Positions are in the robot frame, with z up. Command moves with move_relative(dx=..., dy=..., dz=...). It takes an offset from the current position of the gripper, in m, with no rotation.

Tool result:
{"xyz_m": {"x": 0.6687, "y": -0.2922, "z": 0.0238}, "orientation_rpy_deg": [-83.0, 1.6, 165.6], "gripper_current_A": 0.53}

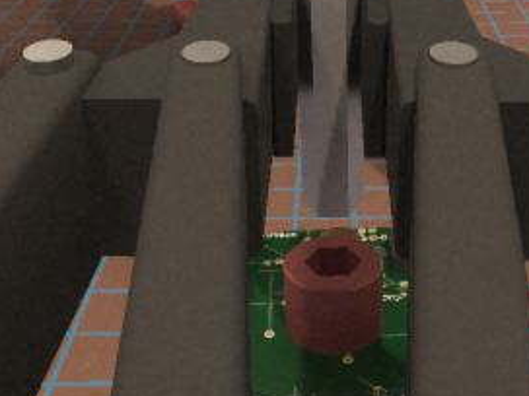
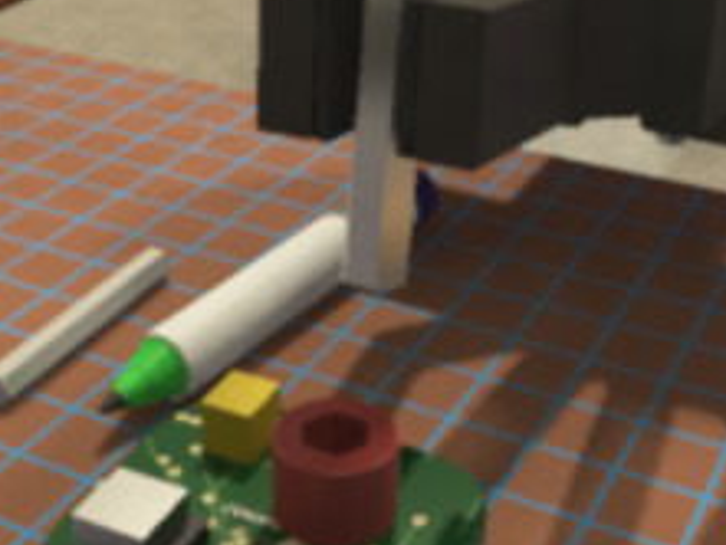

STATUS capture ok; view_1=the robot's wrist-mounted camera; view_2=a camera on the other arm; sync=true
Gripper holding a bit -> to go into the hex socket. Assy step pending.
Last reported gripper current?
0.53 A
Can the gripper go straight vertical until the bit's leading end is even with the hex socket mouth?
move_relative(dx=0.0000, dy=0.0000, dz=-0.0163)
